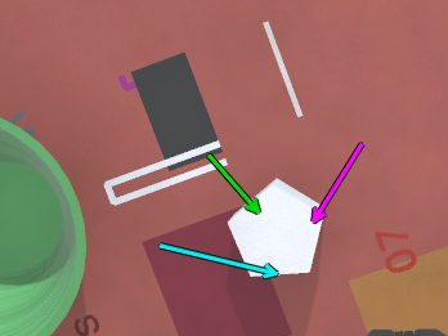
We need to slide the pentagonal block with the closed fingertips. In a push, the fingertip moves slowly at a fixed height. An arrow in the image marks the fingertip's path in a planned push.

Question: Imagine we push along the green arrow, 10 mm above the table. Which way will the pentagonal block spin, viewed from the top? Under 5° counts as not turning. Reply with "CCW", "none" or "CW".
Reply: none
